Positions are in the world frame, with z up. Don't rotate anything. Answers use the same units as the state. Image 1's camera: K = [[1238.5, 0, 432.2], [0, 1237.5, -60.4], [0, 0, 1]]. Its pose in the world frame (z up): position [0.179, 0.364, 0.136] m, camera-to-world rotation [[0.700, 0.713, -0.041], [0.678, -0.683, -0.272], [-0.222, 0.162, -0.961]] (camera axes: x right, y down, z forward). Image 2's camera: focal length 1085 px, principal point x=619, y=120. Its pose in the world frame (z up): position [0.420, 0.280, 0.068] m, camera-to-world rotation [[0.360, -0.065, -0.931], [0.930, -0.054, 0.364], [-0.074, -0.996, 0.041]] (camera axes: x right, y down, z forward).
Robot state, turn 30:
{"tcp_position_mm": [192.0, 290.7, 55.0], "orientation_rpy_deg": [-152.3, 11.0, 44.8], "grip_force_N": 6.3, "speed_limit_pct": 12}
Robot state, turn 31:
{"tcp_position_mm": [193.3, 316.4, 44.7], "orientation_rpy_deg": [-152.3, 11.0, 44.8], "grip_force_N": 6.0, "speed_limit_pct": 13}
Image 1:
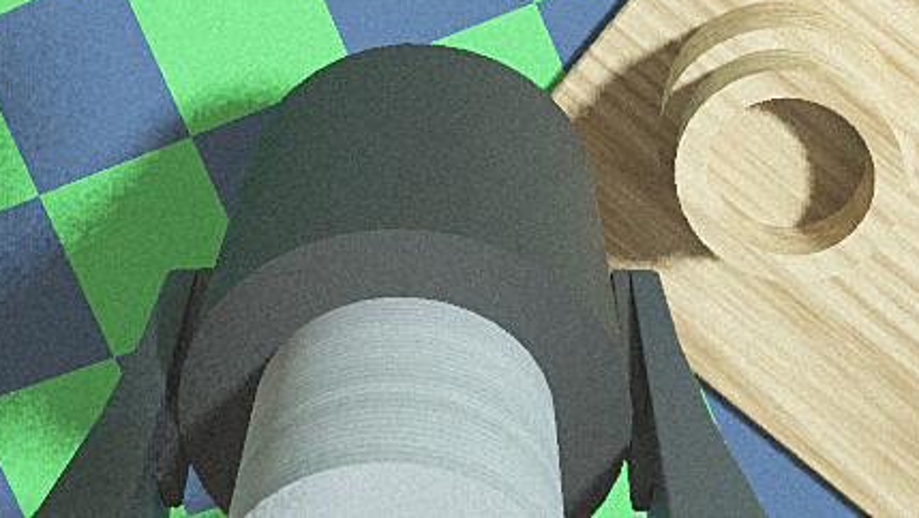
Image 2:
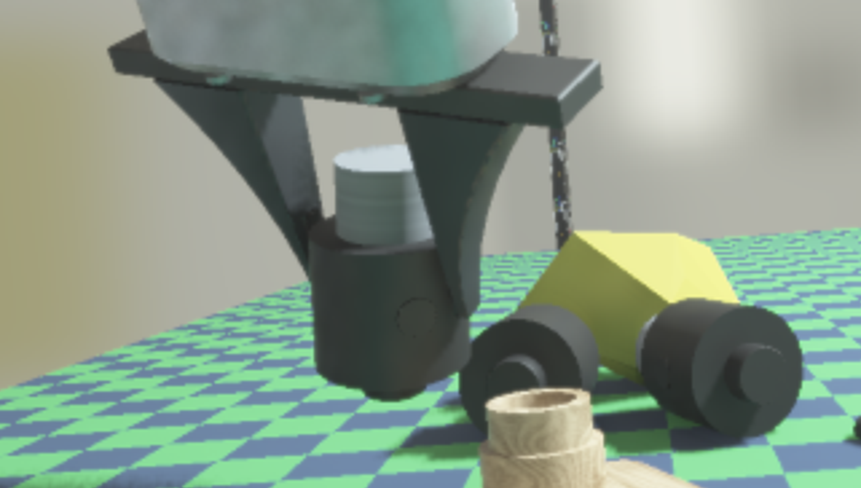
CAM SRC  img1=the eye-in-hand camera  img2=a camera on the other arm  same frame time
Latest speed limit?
13%
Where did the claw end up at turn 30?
[192.0, 290.7, 55.0]
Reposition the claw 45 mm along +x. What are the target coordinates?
[238.3, 316.4, 44.7]
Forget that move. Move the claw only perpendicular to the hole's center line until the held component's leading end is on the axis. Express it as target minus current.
[24.2, 24.0, 0.0]
